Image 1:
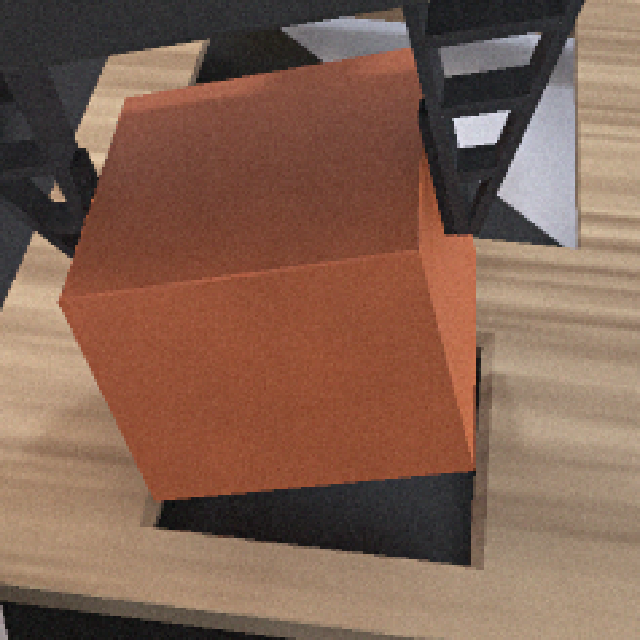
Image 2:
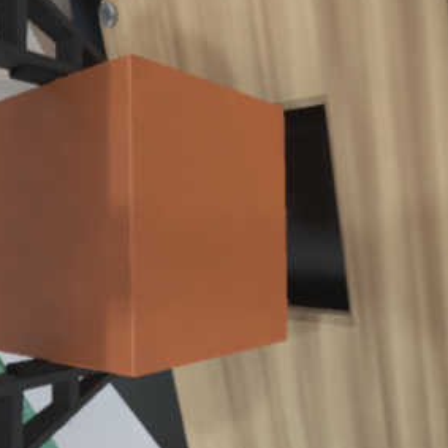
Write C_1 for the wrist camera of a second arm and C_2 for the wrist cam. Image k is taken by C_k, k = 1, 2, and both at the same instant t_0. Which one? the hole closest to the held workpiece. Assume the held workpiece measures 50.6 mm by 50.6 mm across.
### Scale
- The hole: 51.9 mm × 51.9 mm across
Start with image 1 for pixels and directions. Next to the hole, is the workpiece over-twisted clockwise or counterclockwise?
counterclockwise
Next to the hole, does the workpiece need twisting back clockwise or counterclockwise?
clockwise
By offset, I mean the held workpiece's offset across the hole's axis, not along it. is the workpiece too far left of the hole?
yes
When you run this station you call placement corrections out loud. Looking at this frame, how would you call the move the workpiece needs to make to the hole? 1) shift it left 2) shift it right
2
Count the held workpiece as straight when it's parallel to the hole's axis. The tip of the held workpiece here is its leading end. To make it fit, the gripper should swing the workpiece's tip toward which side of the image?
Left
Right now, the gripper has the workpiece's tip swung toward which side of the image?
Right
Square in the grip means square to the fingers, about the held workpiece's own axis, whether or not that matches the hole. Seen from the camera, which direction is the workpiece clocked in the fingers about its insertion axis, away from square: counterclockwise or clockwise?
counterclockwise
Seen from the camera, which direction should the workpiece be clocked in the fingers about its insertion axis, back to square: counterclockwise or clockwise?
clockwise
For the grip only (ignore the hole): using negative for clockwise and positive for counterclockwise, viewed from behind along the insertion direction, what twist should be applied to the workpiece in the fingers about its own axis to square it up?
-2°
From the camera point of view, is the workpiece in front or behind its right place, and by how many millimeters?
In front, 3 mm
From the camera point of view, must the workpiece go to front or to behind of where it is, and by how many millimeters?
To behind, 3 mm
